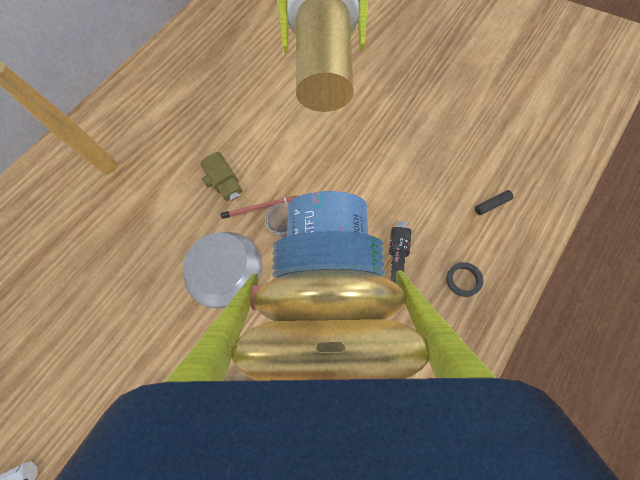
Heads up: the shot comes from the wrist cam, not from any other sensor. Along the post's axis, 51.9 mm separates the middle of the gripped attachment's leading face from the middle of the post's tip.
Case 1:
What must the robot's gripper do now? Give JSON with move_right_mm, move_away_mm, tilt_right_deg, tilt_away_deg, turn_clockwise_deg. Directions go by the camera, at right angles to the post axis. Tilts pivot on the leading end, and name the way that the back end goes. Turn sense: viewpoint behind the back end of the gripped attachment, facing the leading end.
{"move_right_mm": 0.0, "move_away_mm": 0.0, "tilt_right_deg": 0, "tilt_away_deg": 0, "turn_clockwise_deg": 0}
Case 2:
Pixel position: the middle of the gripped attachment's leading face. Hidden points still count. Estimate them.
[327, 206]
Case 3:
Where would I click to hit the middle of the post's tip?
[324, 93]
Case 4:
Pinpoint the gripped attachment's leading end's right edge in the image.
[366, 205]
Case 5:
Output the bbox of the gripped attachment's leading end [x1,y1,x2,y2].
[287, 190, 366, 219]
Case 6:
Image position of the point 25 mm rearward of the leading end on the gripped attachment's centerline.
[328, 269]
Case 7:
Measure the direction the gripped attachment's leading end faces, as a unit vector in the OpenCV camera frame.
[-0.01, -0.96, 0.27]
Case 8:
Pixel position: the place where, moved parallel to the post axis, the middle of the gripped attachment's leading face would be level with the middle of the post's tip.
[324, 93]
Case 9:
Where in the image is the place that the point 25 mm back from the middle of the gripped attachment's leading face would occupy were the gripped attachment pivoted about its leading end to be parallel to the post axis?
[328, 269]
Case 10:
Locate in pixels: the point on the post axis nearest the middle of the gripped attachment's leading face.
[327, 206]
